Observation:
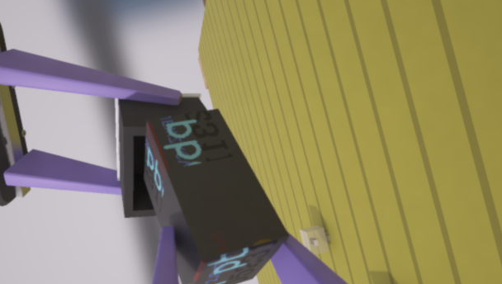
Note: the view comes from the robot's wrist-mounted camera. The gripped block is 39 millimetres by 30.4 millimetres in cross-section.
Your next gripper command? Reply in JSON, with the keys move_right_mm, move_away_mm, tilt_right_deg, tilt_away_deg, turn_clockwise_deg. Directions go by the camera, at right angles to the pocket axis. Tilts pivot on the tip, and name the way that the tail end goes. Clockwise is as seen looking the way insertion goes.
{"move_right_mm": -9.0, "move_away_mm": 20.3, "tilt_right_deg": -1, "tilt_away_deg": -22, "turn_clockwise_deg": 4}

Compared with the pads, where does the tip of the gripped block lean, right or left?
Left

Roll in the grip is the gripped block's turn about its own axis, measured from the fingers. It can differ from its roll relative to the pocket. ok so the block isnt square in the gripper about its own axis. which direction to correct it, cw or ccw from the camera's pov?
ccw

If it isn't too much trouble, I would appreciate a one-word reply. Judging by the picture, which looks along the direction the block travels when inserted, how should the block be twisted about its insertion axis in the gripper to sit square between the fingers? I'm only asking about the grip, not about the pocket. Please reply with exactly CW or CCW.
CCW

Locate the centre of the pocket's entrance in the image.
(168, 174)

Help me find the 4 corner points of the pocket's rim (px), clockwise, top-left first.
(133, 135), (208, 134), (197, 206), (133, 211)

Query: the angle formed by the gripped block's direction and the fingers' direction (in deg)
40 deg

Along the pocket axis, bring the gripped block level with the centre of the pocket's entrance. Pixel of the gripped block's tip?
(173, 135)

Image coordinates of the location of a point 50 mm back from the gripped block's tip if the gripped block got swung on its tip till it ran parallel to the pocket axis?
(208, 217)

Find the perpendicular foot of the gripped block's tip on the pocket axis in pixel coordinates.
(172, 186)
